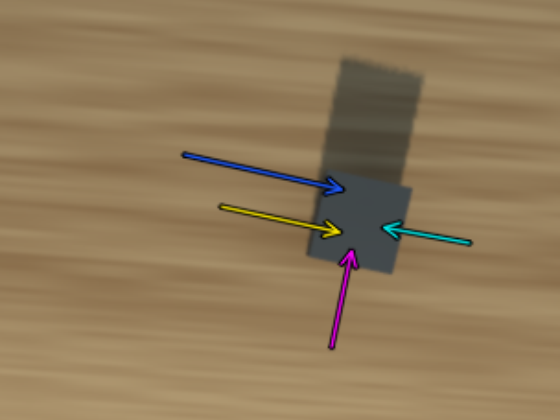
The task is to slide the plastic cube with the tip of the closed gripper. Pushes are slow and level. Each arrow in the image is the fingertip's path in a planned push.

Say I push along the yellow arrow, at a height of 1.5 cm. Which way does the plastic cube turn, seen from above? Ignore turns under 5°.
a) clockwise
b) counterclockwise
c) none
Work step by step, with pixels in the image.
The push goes from (221, 206) to (339, 232).
In the image, it goes mostly right.
The center of mass is at (356, 223).
The push's line passes below the center of mass.
Pushing right, below the center of mass, turns it counterclockwise.
Answer: b
